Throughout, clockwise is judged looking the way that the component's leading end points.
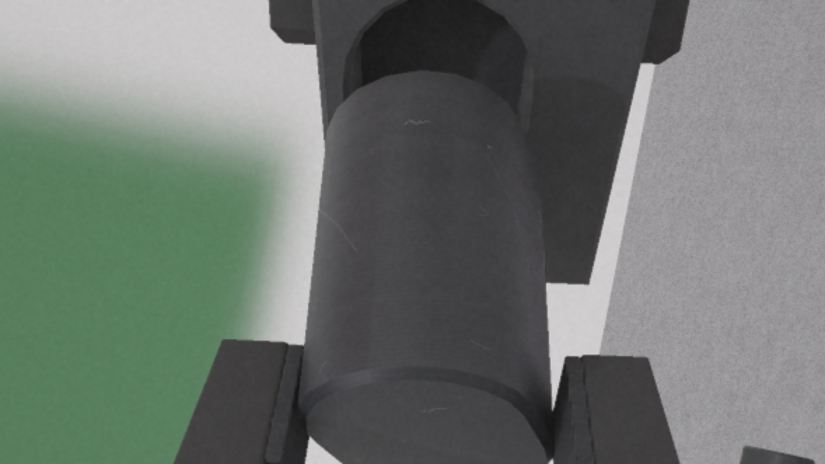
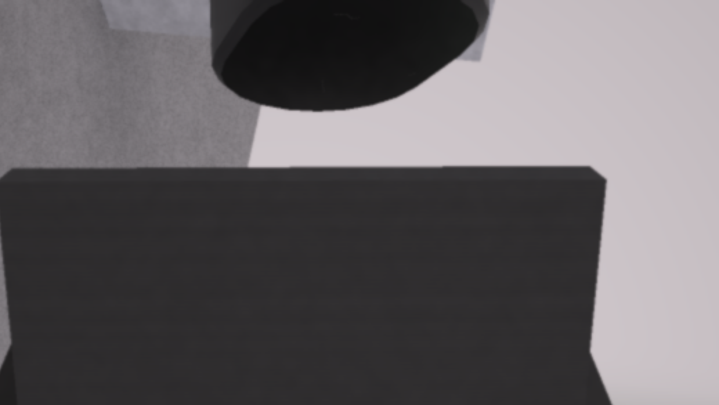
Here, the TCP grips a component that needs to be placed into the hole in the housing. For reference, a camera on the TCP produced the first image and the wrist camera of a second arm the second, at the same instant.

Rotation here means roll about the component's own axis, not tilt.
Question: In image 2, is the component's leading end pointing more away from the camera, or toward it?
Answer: Toward
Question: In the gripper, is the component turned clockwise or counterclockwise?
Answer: Counterclockwise
